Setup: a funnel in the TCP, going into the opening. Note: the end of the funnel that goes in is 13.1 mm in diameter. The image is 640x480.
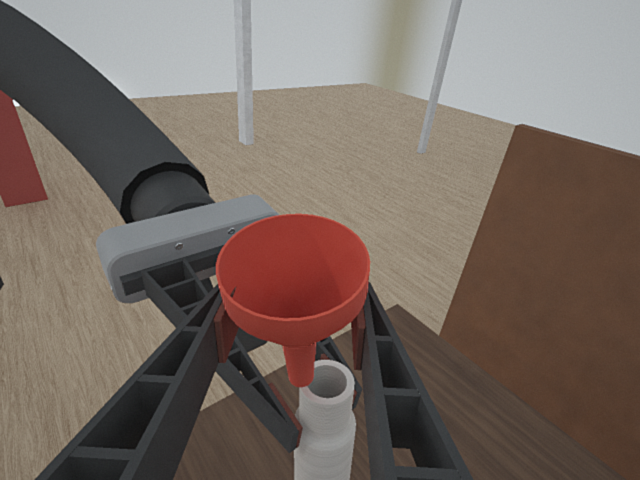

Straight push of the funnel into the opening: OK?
Not yet. Swing the funnel's rear end 11° away from the camera, pivoting on its tip. Shift the funnel 10.6 mm right and 1.4 mm towards the camera. Then push it straight in.
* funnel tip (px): (301,375)
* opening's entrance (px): (326,380)
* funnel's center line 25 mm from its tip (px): (298,340)
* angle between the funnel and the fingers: 74°
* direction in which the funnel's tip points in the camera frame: [0.01, 0.75, 0.66]
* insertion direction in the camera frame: [-0.02, 0.87, 0.50]
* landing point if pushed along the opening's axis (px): (301,377)
